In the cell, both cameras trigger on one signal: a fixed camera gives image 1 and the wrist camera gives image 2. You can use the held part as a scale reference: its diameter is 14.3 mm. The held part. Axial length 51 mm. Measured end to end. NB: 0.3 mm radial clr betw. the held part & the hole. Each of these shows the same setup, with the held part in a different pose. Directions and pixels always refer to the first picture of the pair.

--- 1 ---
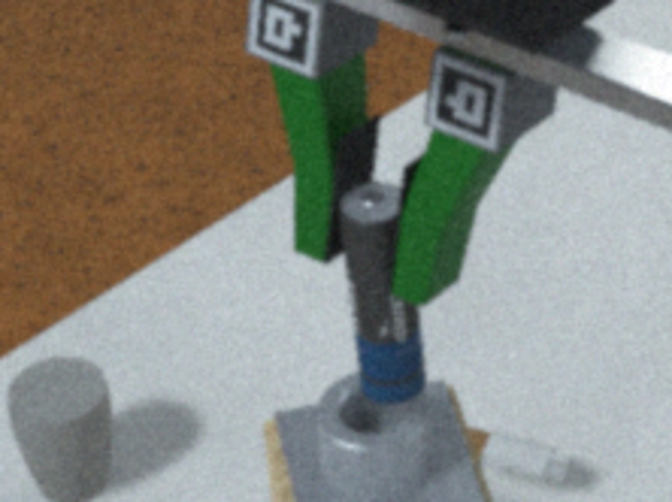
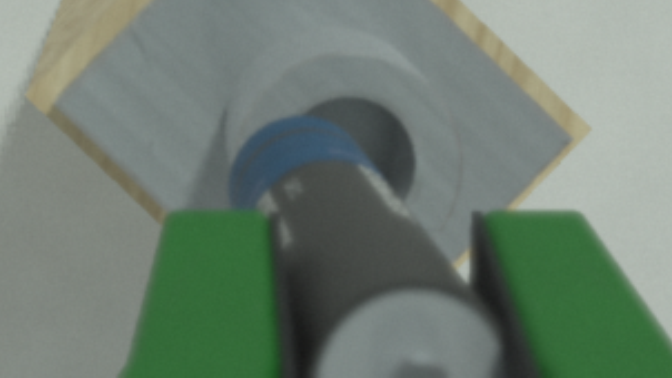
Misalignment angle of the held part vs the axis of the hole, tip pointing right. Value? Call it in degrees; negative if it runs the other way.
+2
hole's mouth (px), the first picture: [373, 407]
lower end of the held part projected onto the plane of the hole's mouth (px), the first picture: [396, 421]
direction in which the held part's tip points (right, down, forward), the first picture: [0.02, 0.81, 0.59]
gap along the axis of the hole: 11.8 mm

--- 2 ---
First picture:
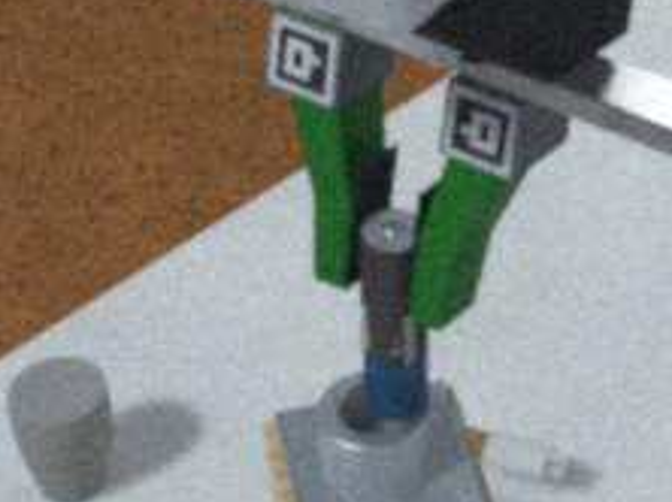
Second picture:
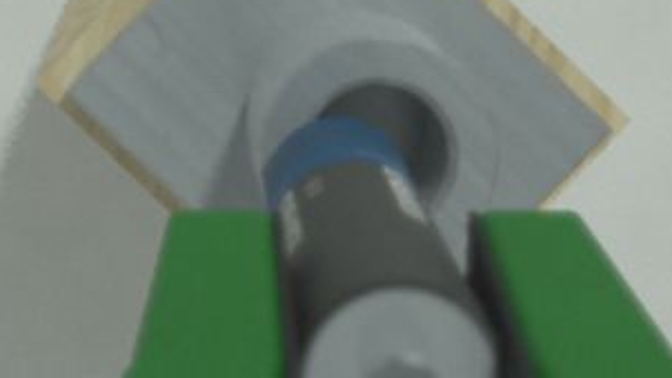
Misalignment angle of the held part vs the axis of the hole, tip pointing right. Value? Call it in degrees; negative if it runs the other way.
-2
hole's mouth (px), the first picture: [373, 407]
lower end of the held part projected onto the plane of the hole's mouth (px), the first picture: [397, 409]
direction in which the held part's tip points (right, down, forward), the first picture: [-0.05, 0.78, 0.63]
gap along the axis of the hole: 2.9 mm

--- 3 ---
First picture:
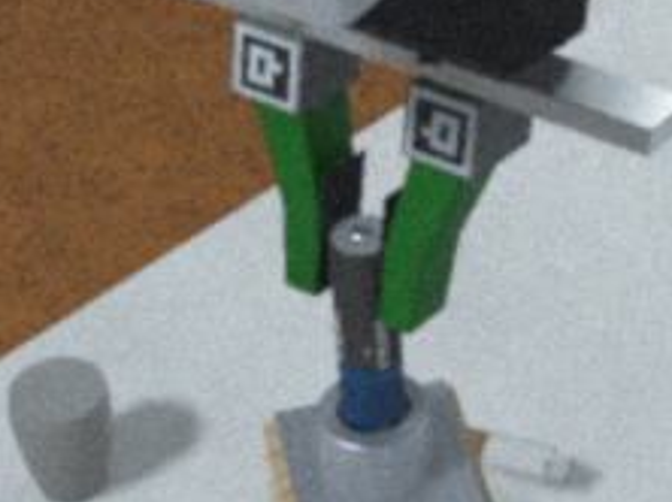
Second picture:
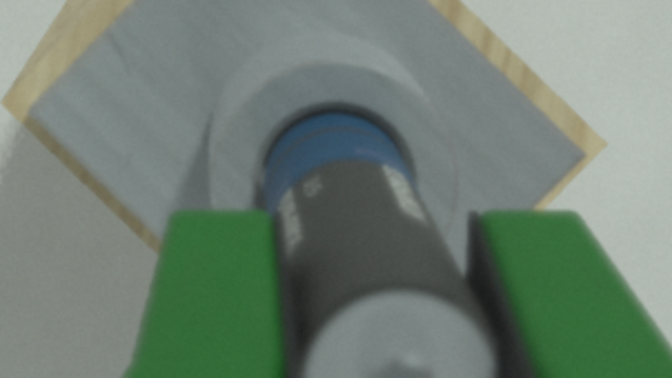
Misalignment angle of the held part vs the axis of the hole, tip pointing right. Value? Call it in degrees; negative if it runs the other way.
0
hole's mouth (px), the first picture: [373, 407]
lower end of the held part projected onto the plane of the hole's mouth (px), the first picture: [373, 407]
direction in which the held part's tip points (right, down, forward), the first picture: [-0.02, 0.79, 0.61]
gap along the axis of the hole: 0.2 mm

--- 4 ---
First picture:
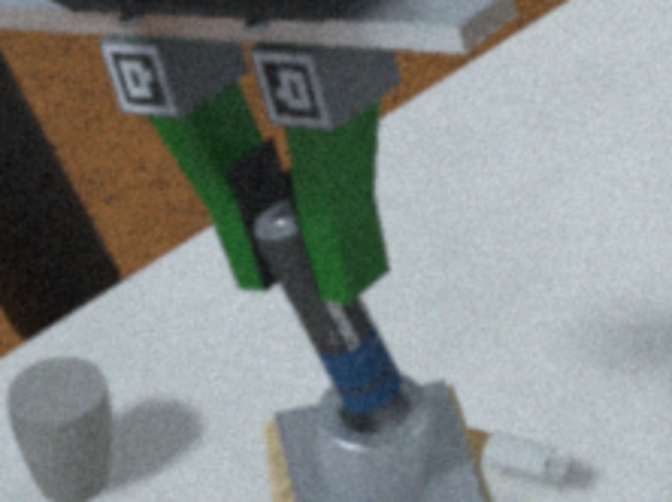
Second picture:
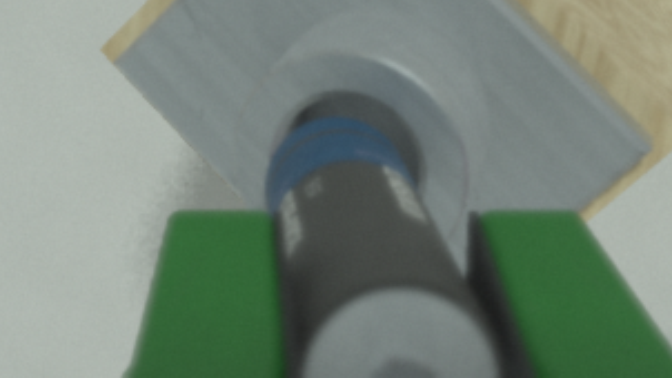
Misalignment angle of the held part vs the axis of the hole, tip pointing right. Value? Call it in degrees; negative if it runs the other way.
+18
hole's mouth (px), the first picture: [373, 407]
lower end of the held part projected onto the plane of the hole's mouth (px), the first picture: [374, 407]
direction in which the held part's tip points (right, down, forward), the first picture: [0.31, 0.78, 0.55]
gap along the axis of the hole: 5.2 mm

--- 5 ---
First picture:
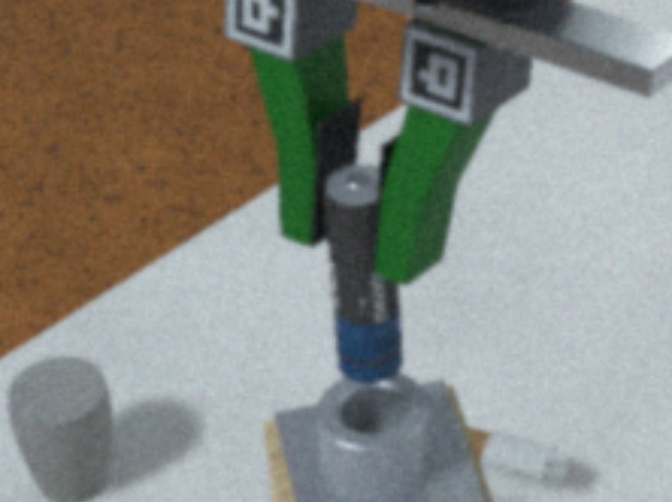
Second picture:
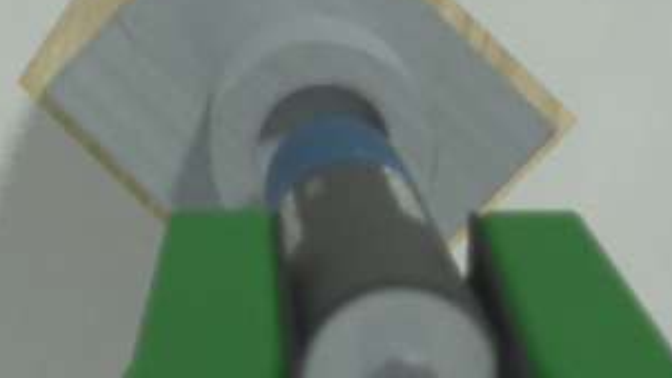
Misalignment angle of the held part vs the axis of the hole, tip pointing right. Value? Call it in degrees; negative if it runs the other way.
0
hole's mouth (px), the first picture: [373, 407]
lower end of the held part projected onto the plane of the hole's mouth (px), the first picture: [373, 407]
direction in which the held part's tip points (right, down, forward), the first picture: [-0.02, 0.79, 0.61]
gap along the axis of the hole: 13.9 mm

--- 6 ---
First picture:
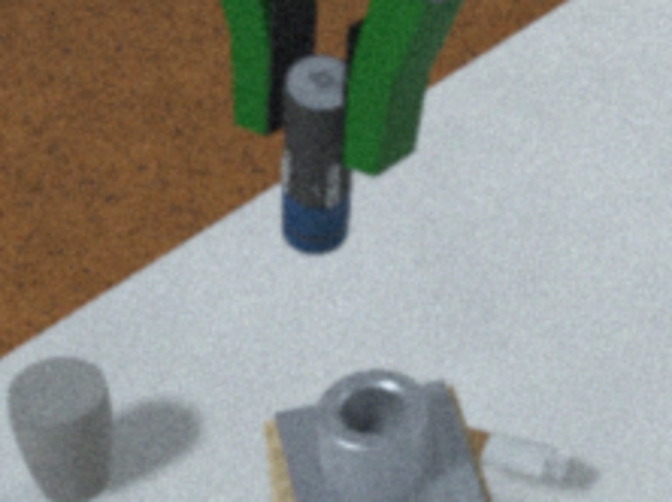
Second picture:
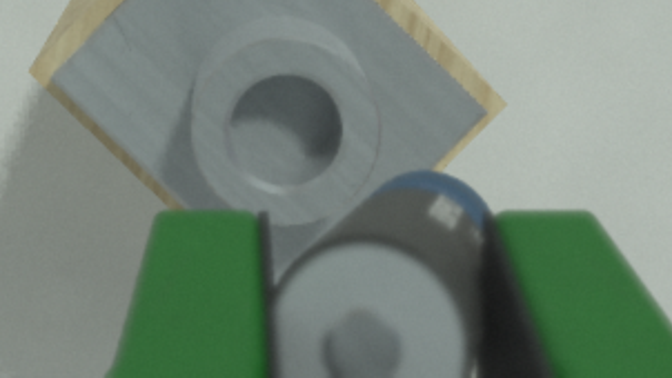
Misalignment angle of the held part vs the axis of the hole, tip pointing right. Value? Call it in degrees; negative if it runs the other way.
-4
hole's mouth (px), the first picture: [373, 407]
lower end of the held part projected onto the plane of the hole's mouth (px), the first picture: [329, 390]
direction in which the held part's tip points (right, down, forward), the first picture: [-0.13, 0.60, 0.79]
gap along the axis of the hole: 47.5 mm
